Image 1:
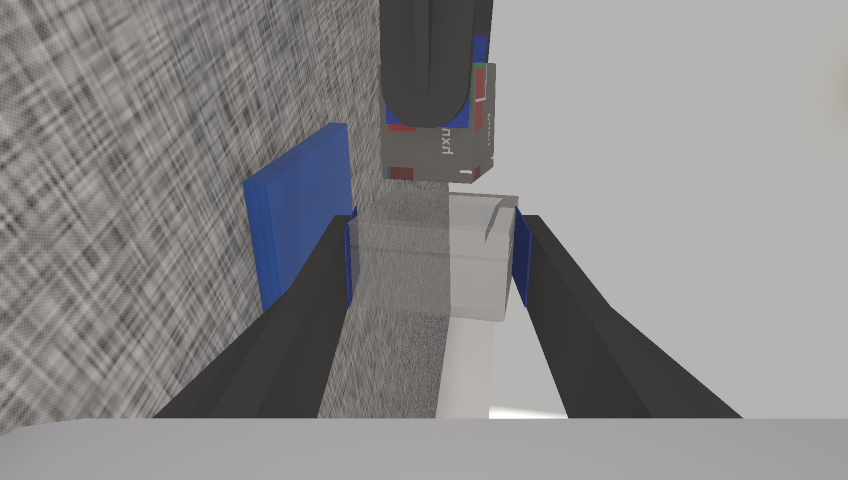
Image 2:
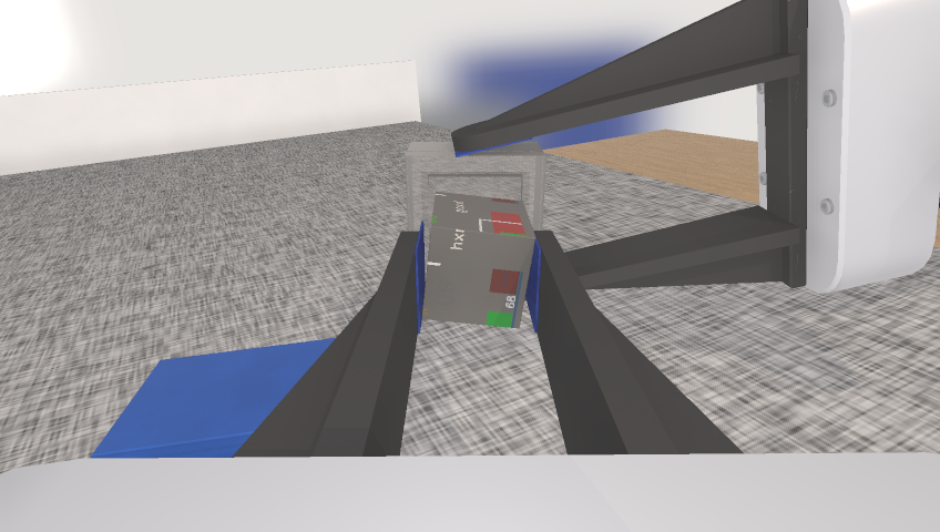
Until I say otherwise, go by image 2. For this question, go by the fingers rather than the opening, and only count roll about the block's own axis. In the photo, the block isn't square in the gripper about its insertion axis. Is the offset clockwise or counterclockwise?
Clockwise
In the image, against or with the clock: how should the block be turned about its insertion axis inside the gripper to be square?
against the clock
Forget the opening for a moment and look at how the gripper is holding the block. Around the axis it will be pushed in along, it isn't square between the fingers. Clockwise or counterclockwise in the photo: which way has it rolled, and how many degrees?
clockwise, 7 degrees
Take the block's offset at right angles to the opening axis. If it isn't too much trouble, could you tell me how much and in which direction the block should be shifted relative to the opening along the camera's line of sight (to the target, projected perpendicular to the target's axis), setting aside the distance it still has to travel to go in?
0.7 mm toward the camera
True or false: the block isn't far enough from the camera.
False
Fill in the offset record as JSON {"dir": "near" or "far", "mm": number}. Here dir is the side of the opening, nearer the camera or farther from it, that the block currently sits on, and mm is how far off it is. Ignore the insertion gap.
{"dir": "far", "mm": 0.7}
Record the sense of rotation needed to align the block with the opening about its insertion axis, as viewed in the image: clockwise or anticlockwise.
anticlockwise
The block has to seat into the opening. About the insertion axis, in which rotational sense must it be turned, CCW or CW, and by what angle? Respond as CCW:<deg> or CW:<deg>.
CCW:7
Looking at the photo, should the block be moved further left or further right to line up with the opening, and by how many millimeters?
Further right, 0.7 mm
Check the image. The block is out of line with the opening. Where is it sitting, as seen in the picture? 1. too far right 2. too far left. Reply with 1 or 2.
2
